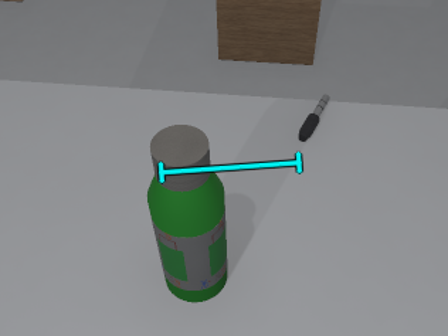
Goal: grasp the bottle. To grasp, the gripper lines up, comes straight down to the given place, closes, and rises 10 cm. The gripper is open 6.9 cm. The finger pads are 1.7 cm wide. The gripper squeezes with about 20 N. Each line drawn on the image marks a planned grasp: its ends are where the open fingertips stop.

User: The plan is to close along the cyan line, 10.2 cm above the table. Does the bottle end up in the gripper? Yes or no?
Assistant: No
